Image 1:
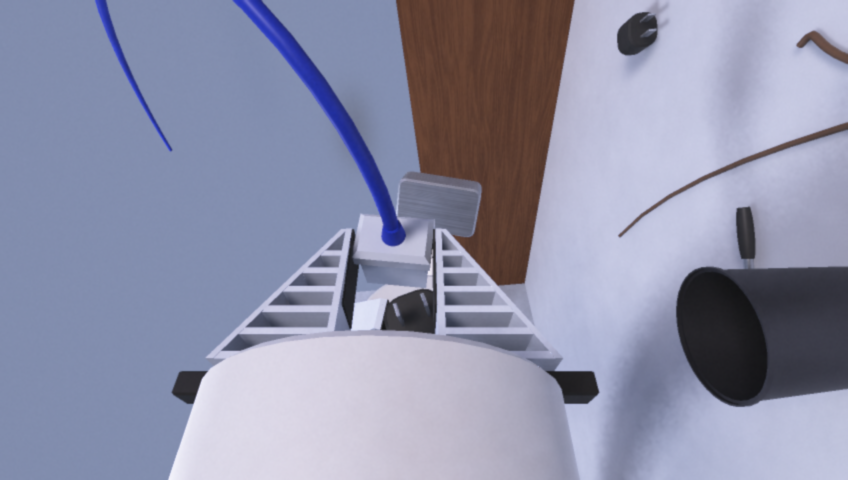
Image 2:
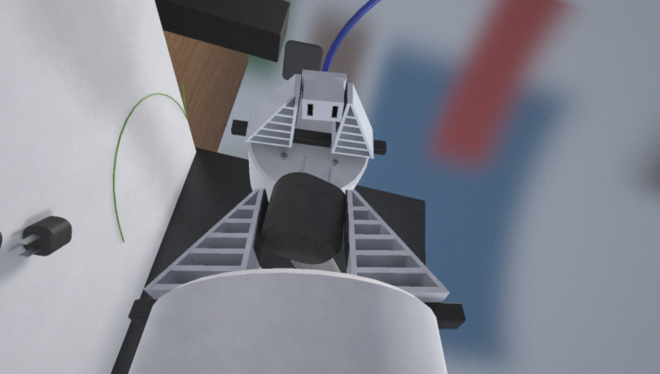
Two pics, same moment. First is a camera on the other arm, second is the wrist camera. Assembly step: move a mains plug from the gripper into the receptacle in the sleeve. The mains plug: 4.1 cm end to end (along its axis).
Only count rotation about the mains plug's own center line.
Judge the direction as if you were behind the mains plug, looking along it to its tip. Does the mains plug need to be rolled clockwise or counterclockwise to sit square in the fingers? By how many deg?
counterclockwise, 30°
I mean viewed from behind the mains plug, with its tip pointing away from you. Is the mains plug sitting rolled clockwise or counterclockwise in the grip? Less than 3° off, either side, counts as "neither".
clockwise
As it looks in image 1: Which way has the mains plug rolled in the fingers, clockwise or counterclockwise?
counterclockwise
